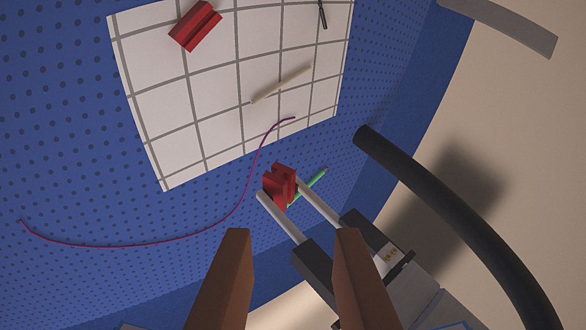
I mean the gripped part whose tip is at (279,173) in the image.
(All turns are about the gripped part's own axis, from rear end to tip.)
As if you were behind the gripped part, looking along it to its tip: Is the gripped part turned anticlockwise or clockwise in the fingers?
Clockwise
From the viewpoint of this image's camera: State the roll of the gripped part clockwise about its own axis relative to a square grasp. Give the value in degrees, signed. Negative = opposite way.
-21.1
